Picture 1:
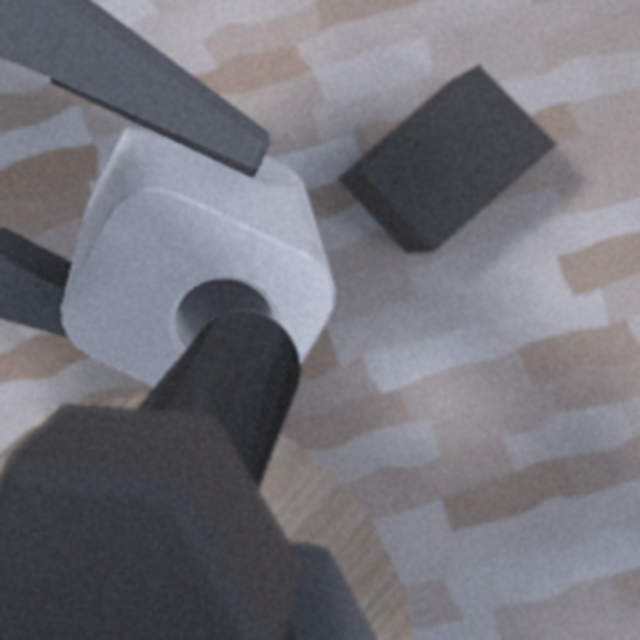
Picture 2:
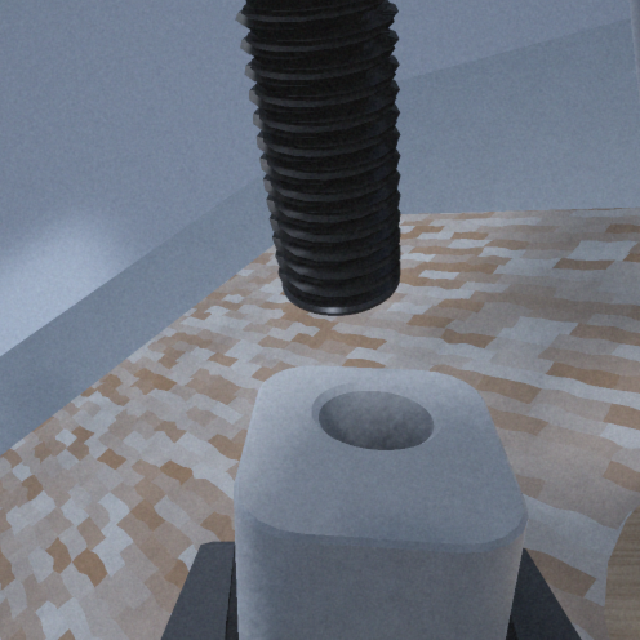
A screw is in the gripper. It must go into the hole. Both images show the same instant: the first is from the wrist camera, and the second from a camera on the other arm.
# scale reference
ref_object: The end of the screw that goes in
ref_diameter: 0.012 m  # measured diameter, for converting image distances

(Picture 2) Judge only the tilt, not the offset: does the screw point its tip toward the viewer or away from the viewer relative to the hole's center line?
Away
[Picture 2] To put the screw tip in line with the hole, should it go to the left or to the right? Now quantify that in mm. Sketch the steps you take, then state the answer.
Tip at x=340, y=280, hole at x=376, y=412
Gap along the axis ≈ 14.7 mm
Pushed straight in, it lands at x=335, y=410
Its miss has a component of 40.4 px to the left
Scale that way ≈ 9.44 px/mm
Offset = 40.4 / 9.44 = 4.3 mm
Final answer: 4.3 mm right
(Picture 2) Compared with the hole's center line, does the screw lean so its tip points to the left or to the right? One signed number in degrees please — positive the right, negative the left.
5
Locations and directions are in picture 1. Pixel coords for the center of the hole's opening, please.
x=224, y=326
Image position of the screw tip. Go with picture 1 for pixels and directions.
x=247, y=360
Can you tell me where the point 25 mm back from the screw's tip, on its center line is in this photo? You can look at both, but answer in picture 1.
x=199, y=443
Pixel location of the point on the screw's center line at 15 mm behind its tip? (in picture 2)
x=327, y=135
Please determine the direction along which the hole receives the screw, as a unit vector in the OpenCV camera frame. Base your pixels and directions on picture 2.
[0.00, 0.92, 0.38]
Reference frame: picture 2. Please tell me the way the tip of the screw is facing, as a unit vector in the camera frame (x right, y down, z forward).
[0.13, 0.77, 0.62]
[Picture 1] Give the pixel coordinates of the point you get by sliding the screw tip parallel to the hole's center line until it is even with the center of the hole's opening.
x=240, y=298
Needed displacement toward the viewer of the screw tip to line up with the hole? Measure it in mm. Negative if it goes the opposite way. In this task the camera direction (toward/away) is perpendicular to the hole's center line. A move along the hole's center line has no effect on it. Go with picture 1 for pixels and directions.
-3.6
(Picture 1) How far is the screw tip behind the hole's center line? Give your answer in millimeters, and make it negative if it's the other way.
-3.6
